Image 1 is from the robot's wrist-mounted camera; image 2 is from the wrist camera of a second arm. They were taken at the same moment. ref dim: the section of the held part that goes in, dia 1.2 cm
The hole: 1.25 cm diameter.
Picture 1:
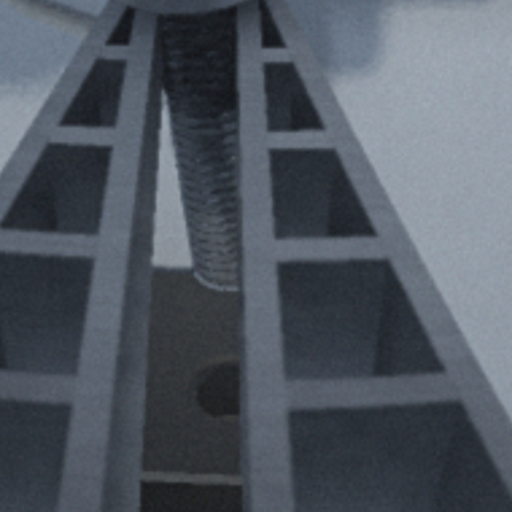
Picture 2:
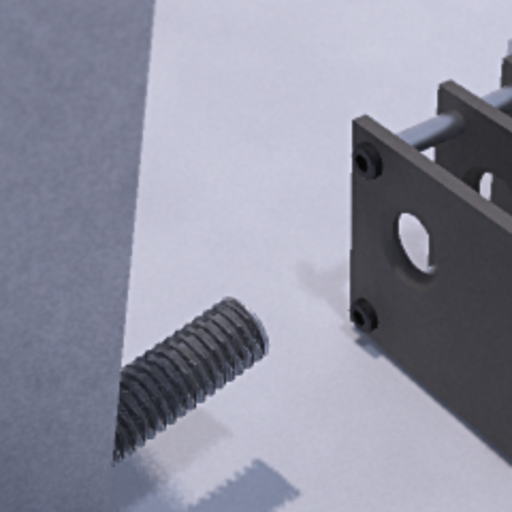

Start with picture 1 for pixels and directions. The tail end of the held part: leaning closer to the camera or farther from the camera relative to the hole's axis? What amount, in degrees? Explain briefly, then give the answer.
If it were straight, the held part would be seen about 43° from end-on
It's seen about 49° from end-on
Its tail end leans 49 - 43 = 6° farther from the camera, so its tip points closer to the camera
=> 6° farther
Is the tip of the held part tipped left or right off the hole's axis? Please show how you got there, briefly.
Tip at (231, 267)
30 mm back along its center line: (210, 112)
If it were straight, that would be at (232, 123)
The difference has a component of 23.2 px left
At about 7.19 px/mm, that's 23.2 / 7.19 = 3.2 mm
Its tail end leans asin(3.2 / 30) = 6° that way, so its tip points right
=> Right
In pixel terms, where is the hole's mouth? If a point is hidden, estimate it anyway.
(232, 388)
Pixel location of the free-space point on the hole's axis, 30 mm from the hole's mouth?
(232, 279)
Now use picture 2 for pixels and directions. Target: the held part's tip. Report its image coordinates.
(246, 326)
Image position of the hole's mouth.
(407, 248)
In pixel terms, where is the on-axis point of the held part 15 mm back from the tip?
(172, 378)
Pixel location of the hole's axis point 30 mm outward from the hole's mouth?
(267, 319)
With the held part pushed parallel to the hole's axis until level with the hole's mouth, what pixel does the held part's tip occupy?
(408, 245)
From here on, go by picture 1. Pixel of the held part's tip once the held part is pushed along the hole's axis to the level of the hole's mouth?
(230, 392)
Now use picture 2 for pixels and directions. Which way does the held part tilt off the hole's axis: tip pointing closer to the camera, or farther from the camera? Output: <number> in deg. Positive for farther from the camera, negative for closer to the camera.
0
